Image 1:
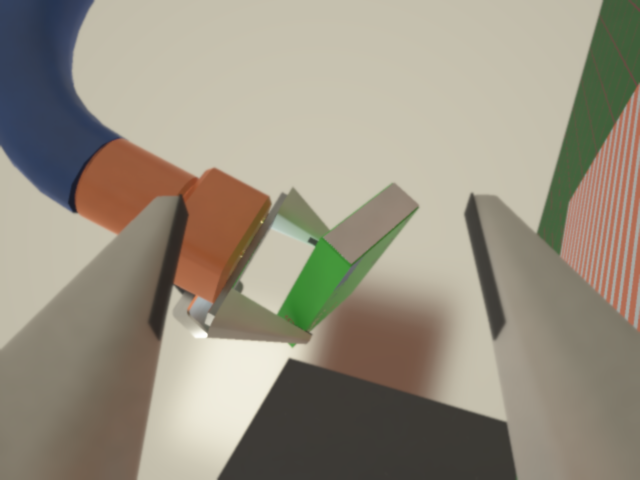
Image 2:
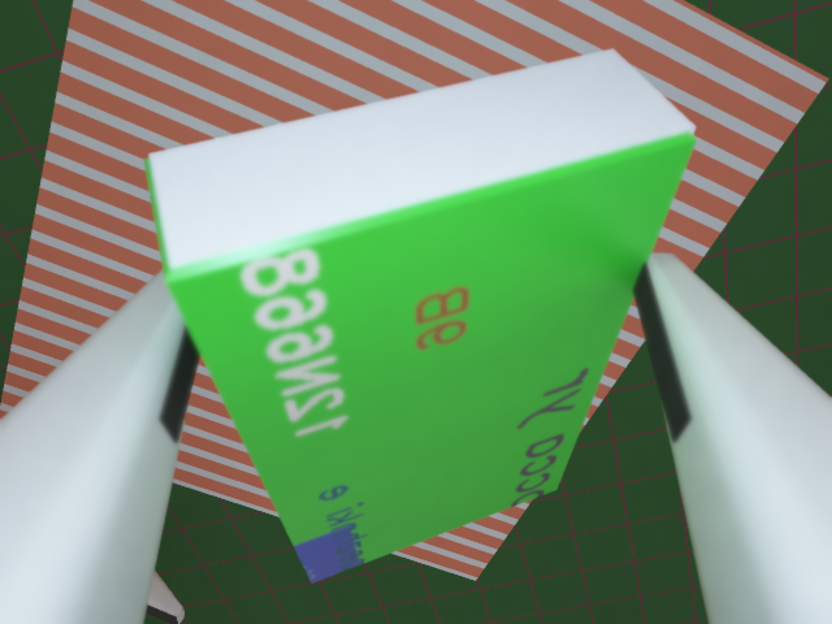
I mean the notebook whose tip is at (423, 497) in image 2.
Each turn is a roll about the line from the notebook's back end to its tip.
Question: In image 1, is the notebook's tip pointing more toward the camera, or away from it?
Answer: toward
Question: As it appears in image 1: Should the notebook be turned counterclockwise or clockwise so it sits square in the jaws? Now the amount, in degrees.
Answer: counterclockwise, 21°
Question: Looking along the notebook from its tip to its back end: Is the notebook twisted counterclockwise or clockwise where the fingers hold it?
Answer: clockwise
